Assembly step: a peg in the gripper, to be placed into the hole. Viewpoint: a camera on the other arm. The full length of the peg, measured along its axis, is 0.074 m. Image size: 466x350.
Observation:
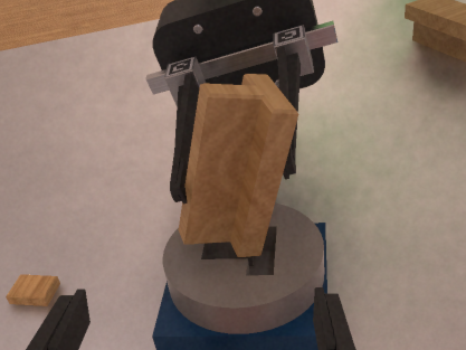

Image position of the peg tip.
(215, 236)
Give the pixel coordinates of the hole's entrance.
(238, 250)
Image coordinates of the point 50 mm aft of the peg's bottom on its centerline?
(234, 142)
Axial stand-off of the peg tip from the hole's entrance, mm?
7 mm
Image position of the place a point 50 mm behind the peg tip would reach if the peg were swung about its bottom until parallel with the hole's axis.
(199, 143)
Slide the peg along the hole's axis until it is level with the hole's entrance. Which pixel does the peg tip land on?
(217, 247)
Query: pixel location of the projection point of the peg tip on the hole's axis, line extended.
(237, 239)
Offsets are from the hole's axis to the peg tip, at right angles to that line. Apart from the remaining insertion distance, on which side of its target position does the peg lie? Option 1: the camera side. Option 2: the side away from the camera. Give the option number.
2
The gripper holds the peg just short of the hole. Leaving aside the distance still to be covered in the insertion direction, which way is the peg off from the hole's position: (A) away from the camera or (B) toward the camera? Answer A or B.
A
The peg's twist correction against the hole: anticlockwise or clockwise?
The twist correction is clockwise.
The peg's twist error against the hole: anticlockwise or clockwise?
The twist error is anticlockwise.
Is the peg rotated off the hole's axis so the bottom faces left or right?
left
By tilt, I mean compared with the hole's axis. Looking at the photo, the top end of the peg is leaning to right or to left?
right
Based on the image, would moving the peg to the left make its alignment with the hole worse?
Yes
